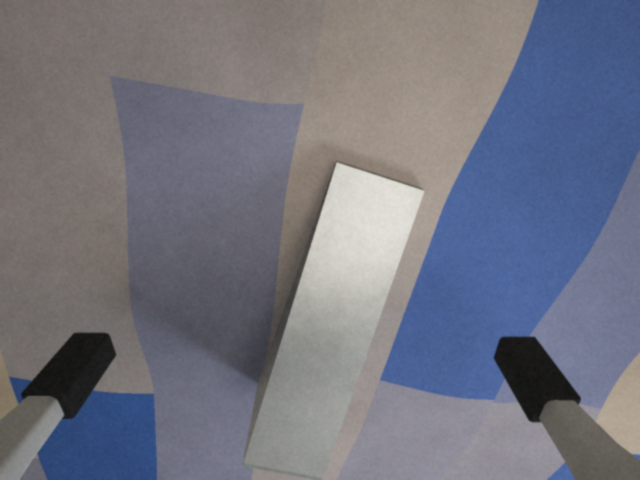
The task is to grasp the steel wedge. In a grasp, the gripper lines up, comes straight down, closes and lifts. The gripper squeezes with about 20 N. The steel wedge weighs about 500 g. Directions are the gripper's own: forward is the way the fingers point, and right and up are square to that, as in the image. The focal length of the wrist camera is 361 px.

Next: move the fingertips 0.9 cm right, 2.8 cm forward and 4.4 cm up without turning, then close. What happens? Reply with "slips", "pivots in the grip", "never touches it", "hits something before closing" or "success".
never touches it

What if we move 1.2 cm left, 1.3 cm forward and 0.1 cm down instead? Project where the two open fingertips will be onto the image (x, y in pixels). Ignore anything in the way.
(98, 315) and (439, 318)

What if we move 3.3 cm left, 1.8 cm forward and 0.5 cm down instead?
(47, 315) and (372, 318)
